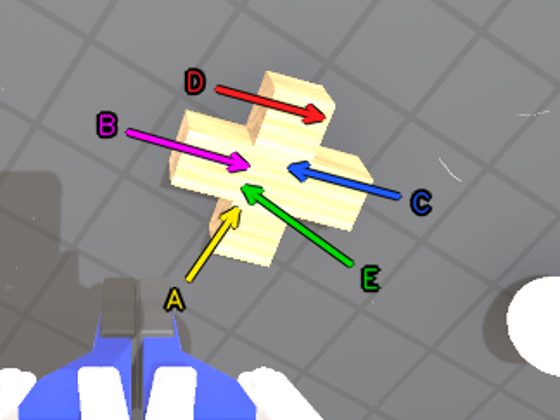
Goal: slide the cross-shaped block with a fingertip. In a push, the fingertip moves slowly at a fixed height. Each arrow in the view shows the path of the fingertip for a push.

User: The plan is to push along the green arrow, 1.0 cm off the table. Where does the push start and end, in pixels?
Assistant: From (350, 264) to (245, 188)

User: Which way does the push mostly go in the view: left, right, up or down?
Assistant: left

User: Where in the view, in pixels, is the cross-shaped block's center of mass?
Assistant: (267, 170)

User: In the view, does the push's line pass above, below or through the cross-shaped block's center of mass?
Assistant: Below it

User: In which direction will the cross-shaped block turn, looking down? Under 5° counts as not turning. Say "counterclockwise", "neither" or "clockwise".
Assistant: clockwise
